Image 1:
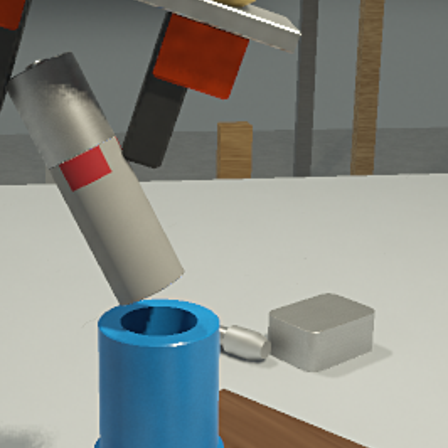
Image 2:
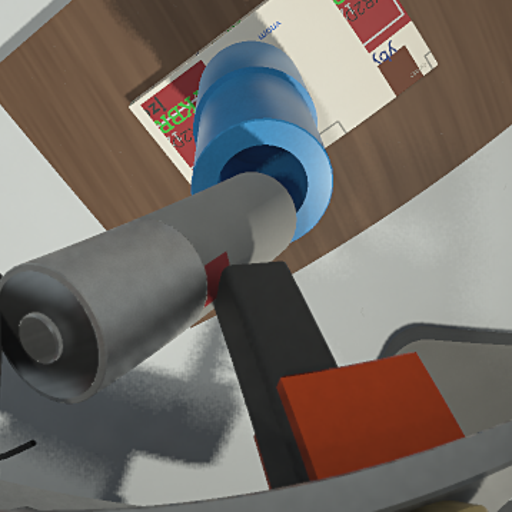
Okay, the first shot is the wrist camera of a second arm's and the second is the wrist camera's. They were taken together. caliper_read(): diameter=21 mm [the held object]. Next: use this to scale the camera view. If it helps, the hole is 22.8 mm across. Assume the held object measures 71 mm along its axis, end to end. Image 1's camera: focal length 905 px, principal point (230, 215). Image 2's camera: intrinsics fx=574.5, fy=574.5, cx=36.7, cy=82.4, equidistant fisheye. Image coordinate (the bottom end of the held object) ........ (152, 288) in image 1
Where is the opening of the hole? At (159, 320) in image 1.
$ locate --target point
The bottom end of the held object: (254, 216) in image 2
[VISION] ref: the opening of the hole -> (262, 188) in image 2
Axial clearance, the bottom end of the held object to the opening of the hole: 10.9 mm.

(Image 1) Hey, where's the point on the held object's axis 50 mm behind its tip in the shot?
(71, 132)
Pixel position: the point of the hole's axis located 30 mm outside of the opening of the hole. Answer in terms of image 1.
(159, 222)
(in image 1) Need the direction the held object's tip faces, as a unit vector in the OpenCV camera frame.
[0.44, 0.89, 0.15]
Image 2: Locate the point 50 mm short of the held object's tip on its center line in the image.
(130, 291)
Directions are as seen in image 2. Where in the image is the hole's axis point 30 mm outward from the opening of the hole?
(268, 254)
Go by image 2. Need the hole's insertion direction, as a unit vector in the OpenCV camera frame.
[0.31, -0.27, 0.91]
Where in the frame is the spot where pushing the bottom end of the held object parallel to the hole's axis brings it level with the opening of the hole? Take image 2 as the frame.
(253, 195)
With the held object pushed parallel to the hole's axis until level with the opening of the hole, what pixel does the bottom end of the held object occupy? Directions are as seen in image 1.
(152, 323)
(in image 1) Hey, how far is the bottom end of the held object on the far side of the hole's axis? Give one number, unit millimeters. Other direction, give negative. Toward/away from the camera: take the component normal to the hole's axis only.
-2.3
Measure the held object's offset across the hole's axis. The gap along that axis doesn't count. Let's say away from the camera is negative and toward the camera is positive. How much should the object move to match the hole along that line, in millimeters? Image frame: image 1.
-2.3 mm
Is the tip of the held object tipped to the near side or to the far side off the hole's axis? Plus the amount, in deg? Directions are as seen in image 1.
Near side, 9°
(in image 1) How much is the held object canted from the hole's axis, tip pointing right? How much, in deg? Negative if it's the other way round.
+27
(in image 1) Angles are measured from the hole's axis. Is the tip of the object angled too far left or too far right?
Too far right
